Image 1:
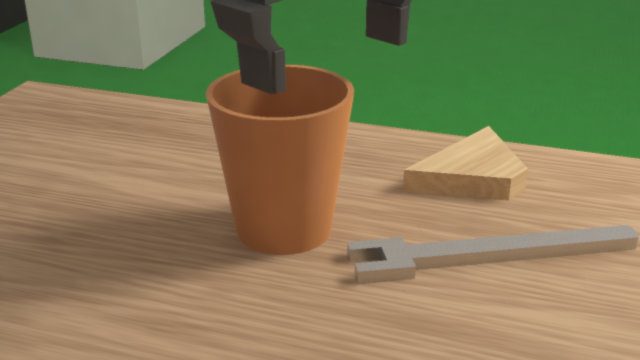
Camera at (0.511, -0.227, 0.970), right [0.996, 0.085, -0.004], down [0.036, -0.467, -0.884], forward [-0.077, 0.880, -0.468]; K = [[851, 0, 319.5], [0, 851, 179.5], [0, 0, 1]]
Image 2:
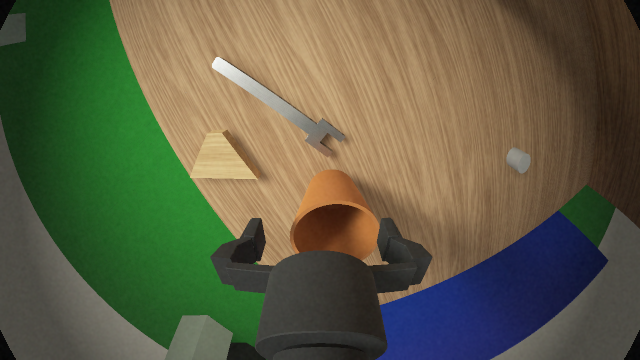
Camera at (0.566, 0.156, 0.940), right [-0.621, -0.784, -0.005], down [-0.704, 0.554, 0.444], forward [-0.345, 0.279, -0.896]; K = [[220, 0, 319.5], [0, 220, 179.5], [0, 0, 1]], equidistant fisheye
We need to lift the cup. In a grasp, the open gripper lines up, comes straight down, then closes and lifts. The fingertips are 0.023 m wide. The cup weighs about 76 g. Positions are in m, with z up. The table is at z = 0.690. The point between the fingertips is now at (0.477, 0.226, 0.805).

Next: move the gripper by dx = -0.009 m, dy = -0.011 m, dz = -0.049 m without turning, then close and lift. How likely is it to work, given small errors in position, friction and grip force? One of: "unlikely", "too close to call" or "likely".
likely

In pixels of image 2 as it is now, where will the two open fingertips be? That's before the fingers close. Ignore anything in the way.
(288, 199) and (381, 199)
